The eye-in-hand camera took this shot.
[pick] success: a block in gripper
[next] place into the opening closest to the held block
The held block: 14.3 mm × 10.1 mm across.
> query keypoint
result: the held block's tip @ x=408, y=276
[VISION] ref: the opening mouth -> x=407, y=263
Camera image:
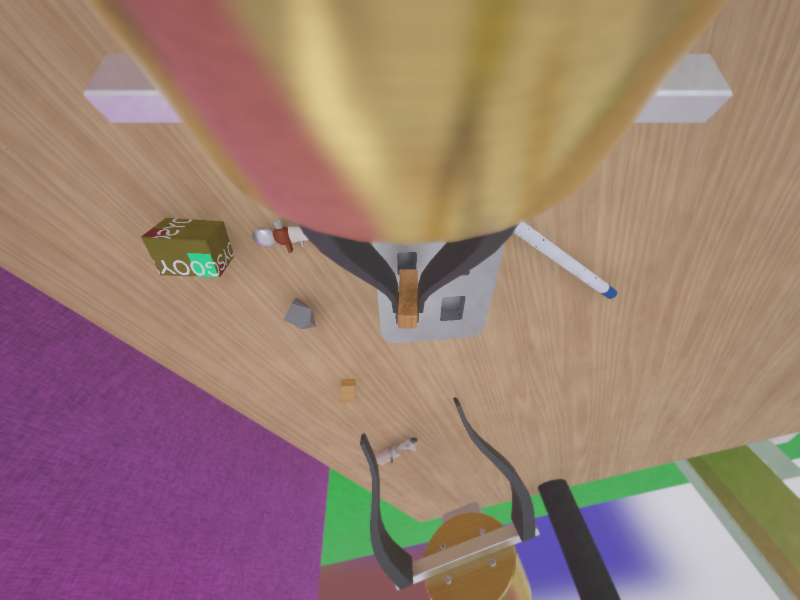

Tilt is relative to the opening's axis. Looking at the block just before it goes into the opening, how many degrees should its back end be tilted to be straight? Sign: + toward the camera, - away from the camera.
+18.0°

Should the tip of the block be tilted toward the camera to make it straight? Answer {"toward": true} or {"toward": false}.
{"toward": false}

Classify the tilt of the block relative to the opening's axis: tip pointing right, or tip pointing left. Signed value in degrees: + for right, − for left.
+9.8

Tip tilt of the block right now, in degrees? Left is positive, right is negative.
-9.8°

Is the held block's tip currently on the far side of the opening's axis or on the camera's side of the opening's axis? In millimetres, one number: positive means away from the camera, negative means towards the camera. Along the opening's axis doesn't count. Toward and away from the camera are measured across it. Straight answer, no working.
+3.2

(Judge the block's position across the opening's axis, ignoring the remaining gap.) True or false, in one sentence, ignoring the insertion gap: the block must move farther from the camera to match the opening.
False, it must not move farther from the camera.
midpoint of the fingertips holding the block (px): x=408, y=305
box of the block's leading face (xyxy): [400, 269, 416, 282]
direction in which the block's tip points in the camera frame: [0.02, -0.86, 0.51]
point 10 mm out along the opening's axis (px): x=408, y=273
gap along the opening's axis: 8.2 mm
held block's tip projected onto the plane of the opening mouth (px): x=407, y=268
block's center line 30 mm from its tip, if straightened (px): x=415, y=310
